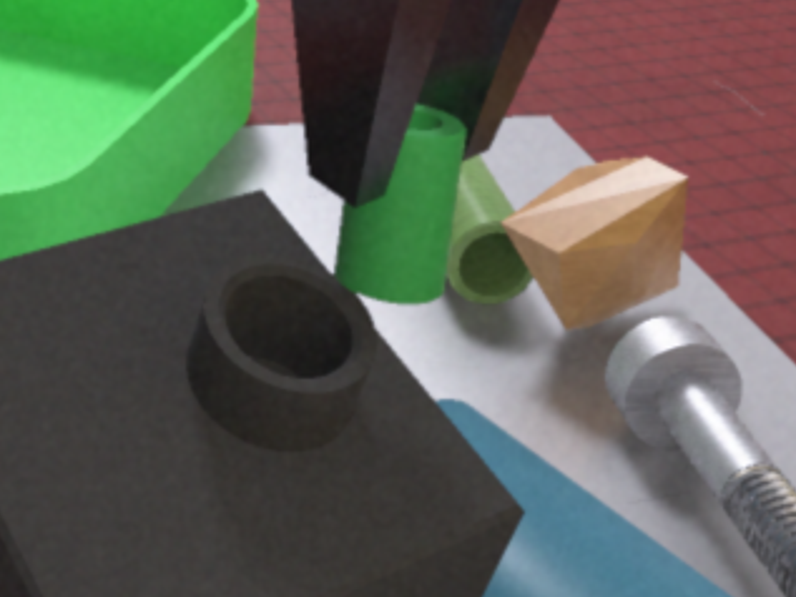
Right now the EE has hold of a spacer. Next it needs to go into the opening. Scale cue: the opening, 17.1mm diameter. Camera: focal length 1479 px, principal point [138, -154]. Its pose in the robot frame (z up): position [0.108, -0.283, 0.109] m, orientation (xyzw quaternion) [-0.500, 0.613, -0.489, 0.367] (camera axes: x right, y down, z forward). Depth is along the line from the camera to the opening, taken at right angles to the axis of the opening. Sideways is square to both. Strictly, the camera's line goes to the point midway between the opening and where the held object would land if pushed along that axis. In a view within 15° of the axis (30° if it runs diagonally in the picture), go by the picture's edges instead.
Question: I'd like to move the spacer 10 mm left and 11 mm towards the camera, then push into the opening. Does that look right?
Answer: Not yet. Swing the spacer's tail end 12° right and 18° towards the camera, pivoting on its tip. Then make that move, and guide it straight in.

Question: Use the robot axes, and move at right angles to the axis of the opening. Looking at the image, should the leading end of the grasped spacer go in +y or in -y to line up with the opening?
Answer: +y

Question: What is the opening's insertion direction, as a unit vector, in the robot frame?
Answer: [0.28, 0.09, -0.96]

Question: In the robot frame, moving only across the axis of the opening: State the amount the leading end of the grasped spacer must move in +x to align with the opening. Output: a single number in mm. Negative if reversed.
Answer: -4

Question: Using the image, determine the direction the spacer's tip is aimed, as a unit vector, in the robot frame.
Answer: [-0.09, 0.08, -0.99]

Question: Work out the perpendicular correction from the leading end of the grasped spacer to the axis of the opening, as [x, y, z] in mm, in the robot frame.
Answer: [-4.0, 14.5, 0.2]

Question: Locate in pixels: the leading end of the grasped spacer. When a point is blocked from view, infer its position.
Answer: [388, 279]

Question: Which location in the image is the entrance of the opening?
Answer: [290, 319]

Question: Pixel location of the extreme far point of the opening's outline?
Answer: [307, 277]

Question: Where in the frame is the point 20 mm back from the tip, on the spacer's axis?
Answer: [407, 137]

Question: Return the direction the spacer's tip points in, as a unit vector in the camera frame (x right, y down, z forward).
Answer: [-0.10, 0.98, 0.15]

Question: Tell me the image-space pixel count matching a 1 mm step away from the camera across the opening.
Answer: 5.5

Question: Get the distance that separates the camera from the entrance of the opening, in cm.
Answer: 20.3 cm

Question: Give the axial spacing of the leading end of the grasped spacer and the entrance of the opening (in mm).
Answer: 3 mm

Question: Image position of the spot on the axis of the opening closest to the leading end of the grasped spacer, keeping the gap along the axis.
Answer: [296, 304]

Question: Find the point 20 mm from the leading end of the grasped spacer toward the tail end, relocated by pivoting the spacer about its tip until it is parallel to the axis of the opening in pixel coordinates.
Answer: [431, 167]

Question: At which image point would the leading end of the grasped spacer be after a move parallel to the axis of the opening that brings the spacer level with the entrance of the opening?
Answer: [382, 294]

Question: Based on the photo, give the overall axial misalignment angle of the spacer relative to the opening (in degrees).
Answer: 21°
